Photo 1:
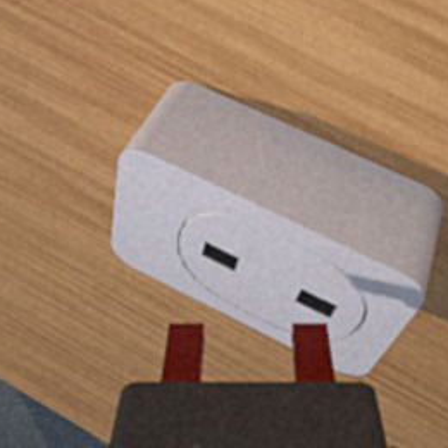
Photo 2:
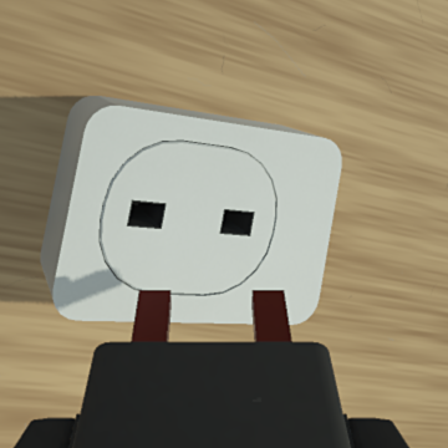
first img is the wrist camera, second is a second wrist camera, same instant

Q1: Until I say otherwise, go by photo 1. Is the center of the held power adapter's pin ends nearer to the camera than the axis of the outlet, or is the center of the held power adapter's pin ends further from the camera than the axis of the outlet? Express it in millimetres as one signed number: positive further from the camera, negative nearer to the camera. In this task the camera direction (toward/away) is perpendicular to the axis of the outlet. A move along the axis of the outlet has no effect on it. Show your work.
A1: Photo 1: tip at [248, 329], outlet at [267, 279]
Photo 2: tip at [211, 296], outlet at [193, 218]
Let g be the gap along the axis, d the offset away from photo 1's camera, and s the offset to the right in photo 1
s ≈ 0.3 mm
In photo 1 it looks 9.2 mm out along the axis: 0.87 g + 0.49 d = 9.2
In photo 2 it looks 9.2 mm across the axis (down is positive): -0.86 d + 0.51 s = 9.2
Solving: g = 16.5 mm, d = -10.5 mm
Answer: -10.5

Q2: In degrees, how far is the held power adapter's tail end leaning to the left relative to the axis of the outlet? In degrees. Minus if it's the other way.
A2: -17

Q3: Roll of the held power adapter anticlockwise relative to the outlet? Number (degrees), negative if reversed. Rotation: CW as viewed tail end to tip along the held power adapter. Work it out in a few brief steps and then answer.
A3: Across its tip, its midline runs from [169, 329] to [326, 329]
Matched to the outlet, that would run from [171, 313] to [322, 345]
So it's rolled about 15° anticlockwise
Answer: 15

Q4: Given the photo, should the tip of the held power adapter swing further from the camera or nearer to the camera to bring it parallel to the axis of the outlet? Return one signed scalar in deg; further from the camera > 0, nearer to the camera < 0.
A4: -24
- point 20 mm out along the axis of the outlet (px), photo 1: [229, 369]
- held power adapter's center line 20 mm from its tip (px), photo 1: [248, 428]
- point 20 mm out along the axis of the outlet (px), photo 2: [229, 248]
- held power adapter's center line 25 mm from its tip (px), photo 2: [211, 413]
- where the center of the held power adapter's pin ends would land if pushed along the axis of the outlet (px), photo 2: [183, 265]
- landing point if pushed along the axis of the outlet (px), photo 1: [279, 255]

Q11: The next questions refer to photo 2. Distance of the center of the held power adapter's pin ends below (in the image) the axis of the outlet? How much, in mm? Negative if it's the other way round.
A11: 10.2

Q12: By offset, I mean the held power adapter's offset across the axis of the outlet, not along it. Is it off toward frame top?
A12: No

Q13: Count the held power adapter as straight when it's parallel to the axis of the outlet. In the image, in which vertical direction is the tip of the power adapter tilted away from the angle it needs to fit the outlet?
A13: Up

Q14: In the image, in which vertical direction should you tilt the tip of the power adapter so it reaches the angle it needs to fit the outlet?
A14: Down
